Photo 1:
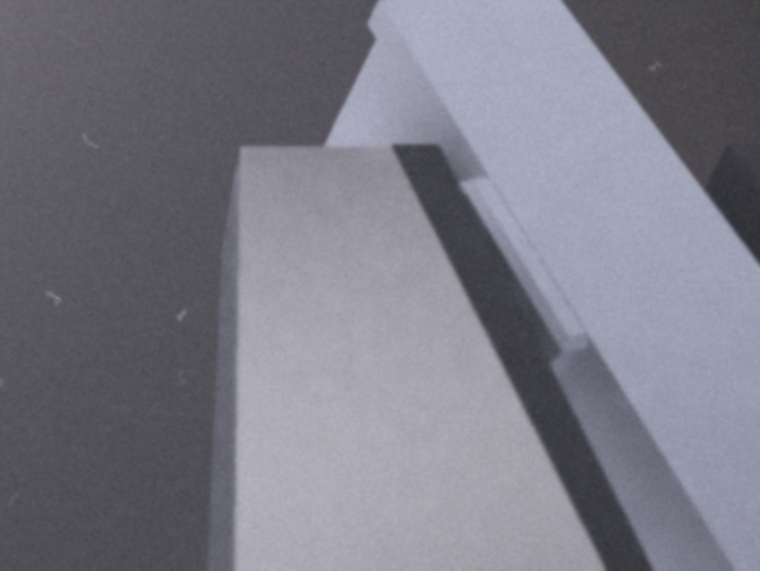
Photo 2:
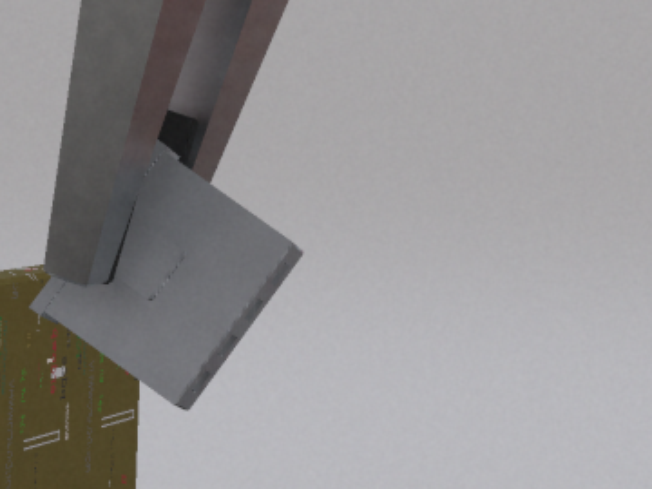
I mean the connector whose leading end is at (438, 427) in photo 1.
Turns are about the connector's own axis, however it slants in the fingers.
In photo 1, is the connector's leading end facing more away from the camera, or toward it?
away

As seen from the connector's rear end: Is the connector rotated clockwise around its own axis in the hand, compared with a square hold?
no

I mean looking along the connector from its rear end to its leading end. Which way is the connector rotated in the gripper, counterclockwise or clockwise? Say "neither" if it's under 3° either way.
counterclockwise
